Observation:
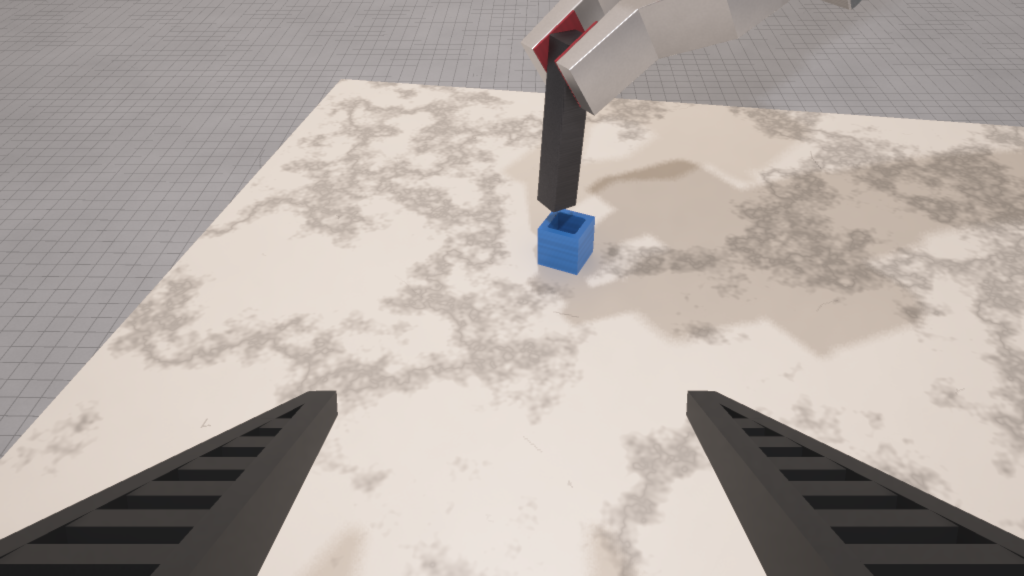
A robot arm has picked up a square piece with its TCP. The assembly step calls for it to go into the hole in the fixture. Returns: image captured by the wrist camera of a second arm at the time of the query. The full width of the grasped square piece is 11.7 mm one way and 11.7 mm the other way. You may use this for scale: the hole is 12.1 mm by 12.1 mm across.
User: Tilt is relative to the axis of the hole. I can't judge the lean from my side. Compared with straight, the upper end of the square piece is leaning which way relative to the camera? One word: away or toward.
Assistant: away
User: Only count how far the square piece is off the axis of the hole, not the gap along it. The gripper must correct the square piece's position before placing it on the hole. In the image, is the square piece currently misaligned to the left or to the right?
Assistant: To the left
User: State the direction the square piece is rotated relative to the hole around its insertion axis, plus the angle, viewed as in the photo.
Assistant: clockwise, 31°
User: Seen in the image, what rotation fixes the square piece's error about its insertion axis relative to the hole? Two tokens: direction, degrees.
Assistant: anticlockwise 31
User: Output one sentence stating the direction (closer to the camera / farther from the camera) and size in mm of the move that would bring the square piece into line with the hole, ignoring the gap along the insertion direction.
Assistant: Move it 2.5 mm closer to the camera.
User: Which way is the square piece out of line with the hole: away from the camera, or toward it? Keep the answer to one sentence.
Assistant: It is out of line away from the camera.
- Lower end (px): (556, 202)
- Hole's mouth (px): (566, 222)
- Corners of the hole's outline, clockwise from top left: (558, 211), (586, 218), (574, 234), (546, 226)
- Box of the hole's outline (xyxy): [546, 211, 586, 234]
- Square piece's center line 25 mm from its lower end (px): (561, 144)
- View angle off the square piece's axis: 59°
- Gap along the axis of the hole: 8.0 mm
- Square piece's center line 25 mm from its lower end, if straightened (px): (557, 145)
